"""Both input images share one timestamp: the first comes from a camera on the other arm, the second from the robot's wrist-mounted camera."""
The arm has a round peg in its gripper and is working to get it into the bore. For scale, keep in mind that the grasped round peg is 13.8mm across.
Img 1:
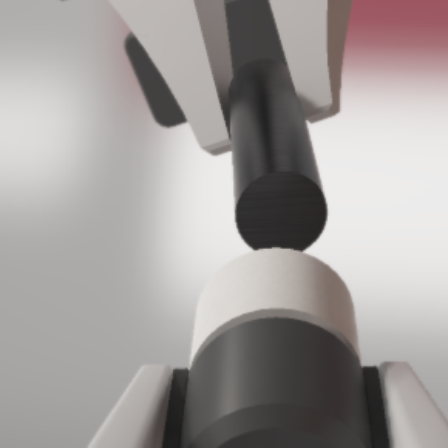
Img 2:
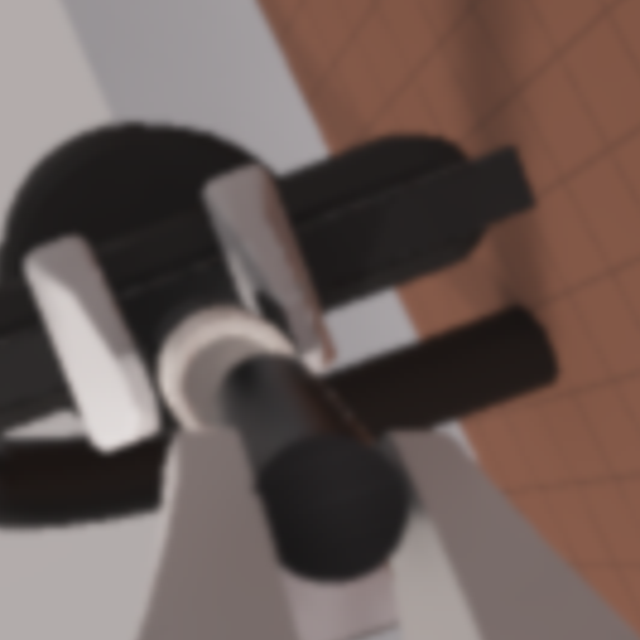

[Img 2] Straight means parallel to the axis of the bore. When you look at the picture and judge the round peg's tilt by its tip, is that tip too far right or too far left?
The tip is too far right.
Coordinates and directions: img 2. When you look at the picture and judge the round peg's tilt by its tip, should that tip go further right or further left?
The tip should go further left.
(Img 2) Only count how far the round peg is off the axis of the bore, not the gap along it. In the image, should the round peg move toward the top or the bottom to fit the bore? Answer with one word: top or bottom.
bottom
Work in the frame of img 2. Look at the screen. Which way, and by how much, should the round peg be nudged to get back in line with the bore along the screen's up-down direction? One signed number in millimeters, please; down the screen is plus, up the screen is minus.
+2.3 mm
